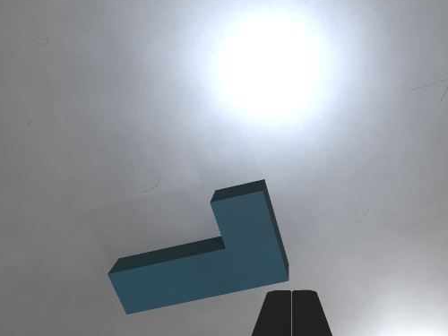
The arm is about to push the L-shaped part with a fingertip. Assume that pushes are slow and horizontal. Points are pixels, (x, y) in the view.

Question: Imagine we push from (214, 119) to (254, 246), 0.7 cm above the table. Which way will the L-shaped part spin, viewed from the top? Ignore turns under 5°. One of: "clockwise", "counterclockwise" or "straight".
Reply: clockwise

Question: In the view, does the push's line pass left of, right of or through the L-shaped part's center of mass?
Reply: Right of it

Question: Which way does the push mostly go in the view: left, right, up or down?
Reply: down
